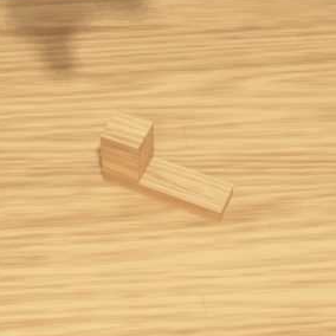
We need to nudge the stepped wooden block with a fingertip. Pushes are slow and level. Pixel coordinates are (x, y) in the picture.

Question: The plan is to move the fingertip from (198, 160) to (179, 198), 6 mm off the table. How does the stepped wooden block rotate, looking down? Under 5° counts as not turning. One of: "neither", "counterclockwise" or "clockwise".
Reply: clockwise
